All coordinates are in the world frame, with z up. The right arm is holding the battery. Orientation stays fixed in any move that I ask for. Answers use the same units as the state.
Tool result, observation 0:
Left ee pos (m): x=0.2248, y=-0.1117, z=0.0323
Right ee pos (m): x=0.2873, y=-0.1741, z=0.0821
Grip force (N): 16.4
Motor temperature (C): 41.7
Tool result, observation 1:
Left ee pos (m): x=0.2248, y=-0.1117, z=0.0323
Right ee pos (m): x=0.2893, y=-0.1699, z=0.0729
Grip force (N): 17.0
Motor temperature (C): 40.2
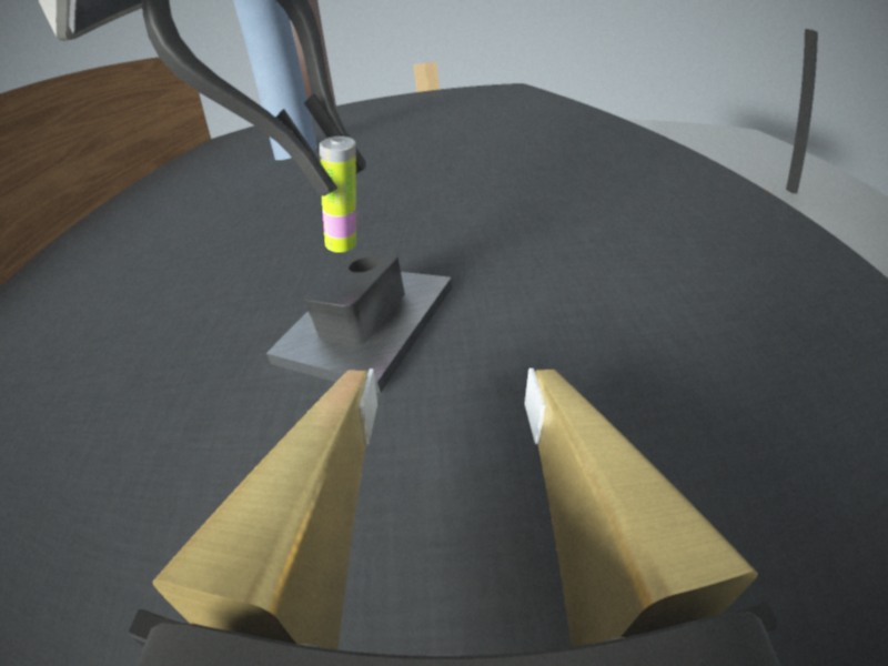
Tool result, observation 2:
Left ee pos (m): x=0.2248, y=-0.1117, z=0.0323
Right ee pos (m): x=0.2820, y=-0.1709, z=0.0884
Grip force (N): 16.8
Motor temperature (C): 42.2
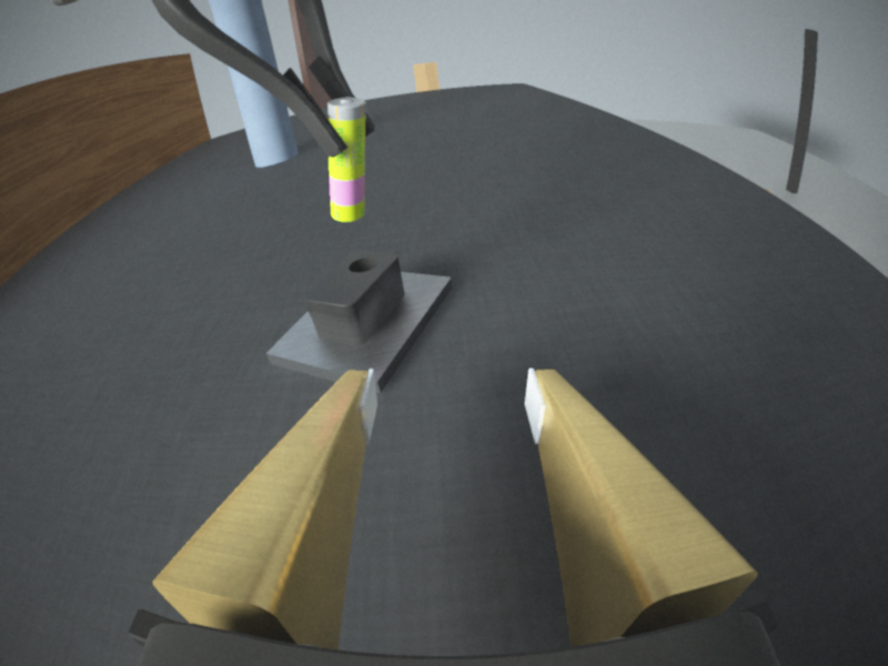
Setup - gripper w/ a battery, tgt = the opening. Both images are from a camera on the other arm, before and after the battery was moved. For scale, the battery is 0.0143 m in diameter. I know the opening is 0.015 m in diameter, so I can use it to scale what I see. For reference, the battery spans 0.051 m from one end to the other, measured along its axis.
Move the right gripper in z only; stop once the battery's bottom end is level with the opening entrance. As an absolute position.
x=0.2820, y=-0.1709, z=0.0594
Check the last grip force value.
16.8 N
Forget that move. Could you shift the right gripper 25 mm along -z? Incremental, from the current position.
x=0.0000, y=0.0000, z=-0.0250
